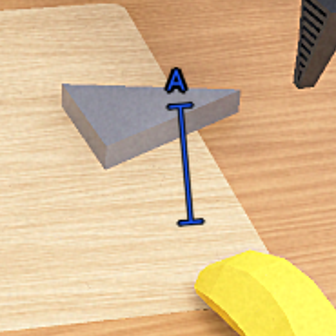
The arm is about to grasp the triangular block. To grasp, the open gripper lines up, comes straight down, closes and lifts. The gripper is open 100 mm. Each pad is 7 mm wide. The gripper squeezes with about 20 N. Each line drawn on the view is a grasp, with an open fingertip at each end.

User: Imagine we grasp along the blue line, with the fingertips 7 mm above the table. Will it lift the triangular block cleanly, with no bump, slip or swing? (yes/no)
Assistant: no
